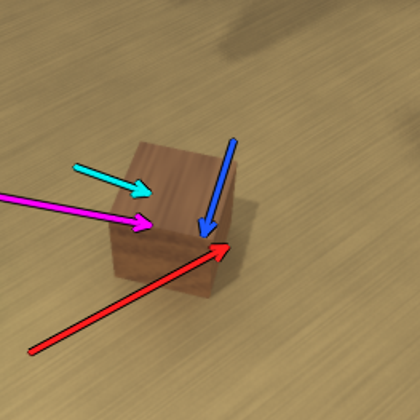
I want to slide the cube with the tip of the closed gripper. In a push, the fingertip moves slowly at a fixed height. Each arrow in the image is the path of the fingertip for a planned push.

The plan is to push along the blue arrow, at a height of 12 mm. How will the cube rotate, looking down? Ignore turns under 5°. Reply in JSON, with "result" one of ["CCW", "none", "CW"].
{"result": "CW"}
